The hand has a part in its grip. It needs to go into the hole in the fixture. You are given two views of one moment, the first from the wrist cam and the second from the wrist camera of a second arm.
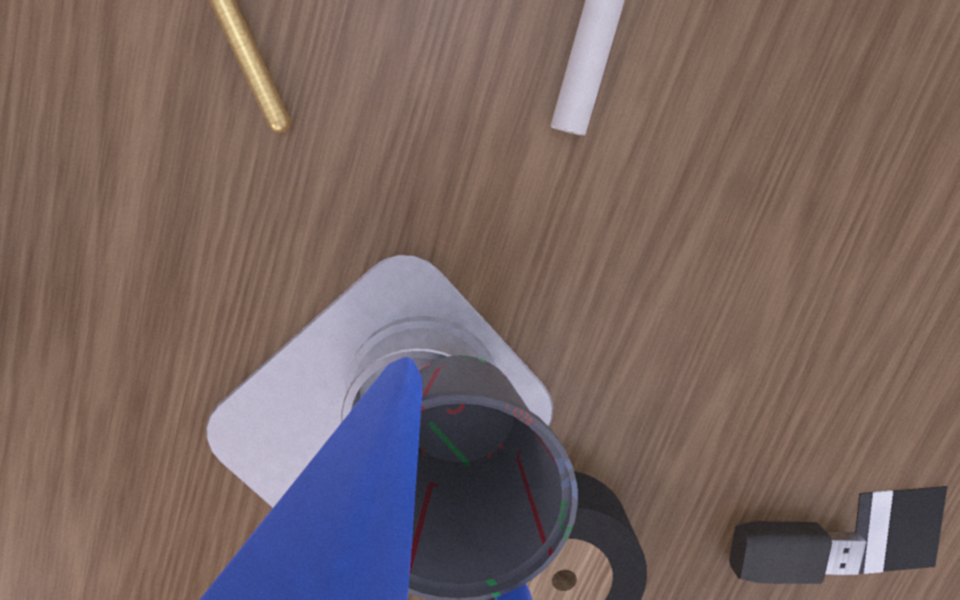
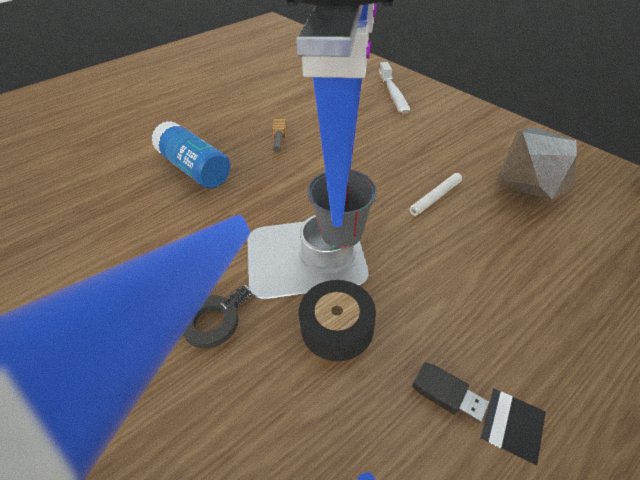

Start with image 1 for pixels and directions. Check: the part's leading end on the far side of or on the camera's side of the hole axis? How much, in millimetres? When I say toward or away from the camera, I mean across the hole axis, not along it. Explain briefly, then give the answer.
Image 1: leading end at [459, 410], hole at [419, 422]
Image 2: leading end at [341, 232], hole at [326, 231]
Let g be the gap along the axis, d the offset away from image 1's camera, and s the offset to the right in image 1
s ≈ 9.6 mm
In image 1 it looks -3.9 mm out along the axis: 0.45 g + 0.89 d - 0.06 s = -3.9
In image 2 it looks -1.6 mm out along the axis: 0.7 g - 0.56 d - 0.44 s = -1.6
Solving: g = 0.5 mm, d = -4.0 mm
Final answer: camera's side, 4.0 mm
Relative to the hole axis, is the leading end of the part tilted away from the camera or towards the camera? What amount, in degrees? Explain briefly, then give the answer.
If it were straight, the part would be seen about 26° from end-on
It's seen about 26° from end-on
Its rear end leans 26 - 26 = 0°
Final answer: 0°
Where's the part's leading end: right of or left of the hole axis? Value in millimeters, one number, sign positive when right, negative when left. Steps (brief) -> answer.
Leading end at [459, 410], hole at [419, 422]
Gap along the axis ≈ 0.6 mm
Pushed straight in, it lands at [459, 409]
Its miss has a component of 39.5 px right
Scale that way ≈ 4.12 px/mm
Offset = 39.5 / 4.12 = 9.6 mm
Final answer: 9.6
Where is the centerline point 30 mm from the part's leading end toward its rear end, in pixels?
[460, 479]
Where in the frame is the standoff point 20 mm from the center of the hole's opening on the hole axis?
[413, 465]
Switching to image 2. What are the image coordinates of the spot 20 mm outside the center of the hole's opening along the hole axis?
[326, 209]
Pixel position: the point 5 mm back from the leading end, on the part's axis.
[341, 227]
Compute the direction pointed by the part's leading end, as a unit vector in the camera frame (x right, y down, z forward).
[0.04, 0.68, 0.73]
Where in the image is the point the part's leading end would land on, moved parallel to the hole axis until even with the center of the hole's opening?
[341, 233]
